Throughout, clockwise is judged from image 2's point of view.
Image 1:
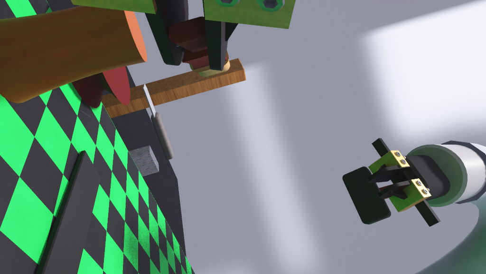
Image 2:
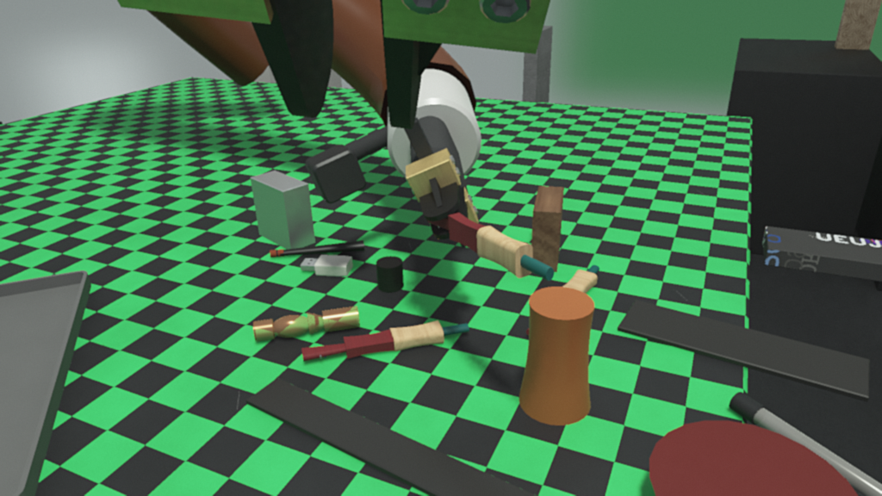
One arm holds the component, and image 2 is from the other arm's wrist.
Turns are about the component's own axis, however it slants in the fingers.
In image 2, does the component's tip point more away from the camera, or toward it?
Toward
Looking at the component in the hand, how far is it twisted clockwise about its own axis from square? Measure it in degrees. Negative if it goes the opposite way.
22
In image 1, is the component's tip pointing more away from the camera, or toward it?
Away
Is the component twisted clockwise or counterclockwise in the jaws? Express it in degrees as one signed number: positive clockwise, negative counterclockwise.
22
